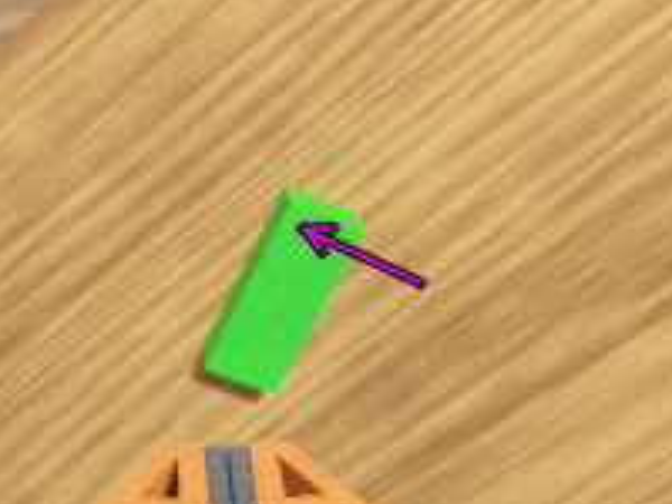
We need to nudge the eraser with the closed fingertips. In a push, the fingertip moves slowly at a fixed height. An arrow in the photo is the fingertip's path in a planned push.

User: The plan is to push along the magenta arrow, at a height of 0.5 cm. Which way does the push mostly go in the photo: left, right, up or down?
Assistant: left

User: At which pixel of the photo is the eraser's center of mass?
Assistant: (280, 291)

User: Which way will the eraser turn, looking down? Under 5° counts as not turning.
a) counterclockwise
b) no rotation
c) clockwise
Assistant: a
